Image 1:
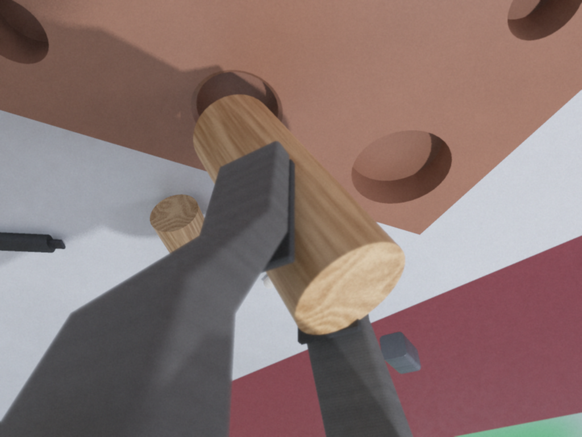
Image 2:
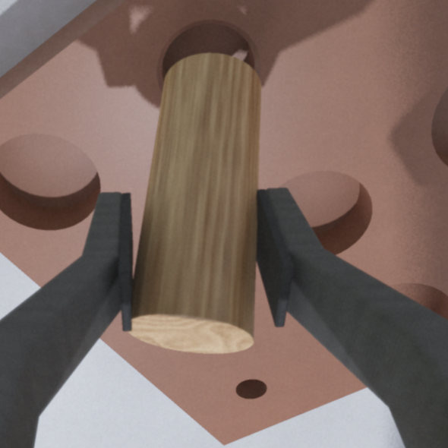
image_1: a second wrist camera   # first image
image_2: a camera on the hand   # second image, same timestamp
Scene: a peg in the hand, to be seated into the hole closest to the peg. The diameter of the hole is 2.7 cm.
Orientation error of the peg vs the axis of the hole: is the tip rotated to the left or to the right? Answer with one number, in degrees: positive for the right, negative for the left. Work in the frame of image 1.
-24
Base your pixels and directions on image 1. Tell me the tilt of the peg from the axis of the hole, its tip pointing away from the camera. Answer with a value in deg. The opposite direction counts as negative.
13
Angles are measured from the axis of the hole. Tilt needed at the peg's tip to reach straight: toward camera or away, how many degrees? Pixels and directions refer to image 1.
Toward, 13°
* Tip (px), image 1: (234, 135)
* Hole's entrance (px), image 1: (237, 112)
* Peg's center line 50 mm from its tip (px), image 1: (312, 238)
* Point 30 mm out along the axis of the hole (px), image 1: (228, 175)
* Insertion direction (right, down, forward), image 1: [-0.02, -0.77, 0.64]
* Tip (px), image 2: (212, 88)
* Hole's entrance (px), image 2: (208, 71)
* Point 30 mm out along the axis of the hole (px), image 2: (218, 116)
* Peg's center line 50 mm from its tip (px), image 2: (195, 259)
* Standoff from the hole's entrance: 12 mm
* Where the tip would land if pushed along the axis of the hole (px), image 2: (208, 72)
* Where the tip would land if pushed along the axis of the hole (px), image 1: (237, 112)
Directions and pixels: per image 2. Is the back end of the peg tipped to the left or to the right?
left
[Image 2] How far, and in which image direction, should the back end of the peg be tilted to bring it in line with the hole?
13° to the right
